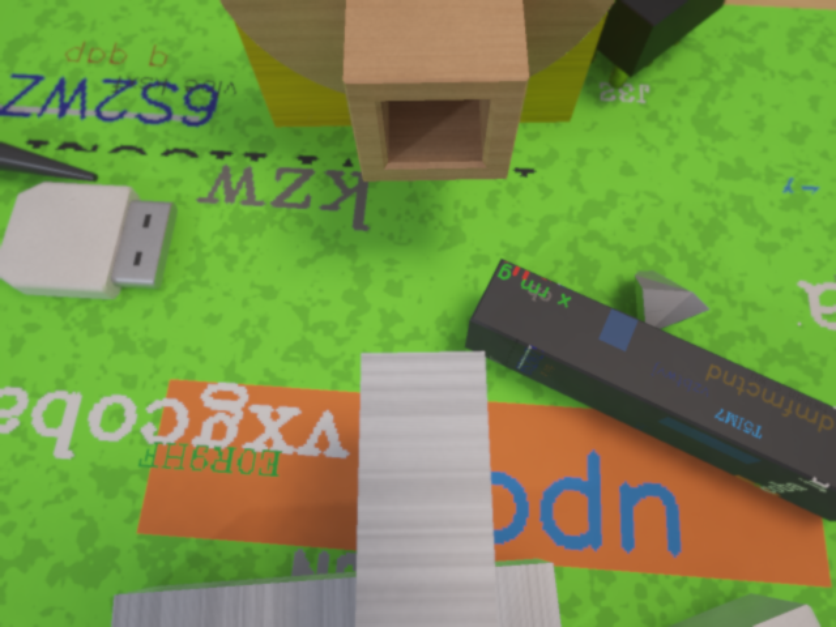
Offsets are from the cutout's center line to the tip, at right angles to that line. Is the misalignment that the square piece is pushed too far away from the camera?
Yes
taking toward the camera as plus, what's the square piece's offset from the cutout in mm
-1.1 mm
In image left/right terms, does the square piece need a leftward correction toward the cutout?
No
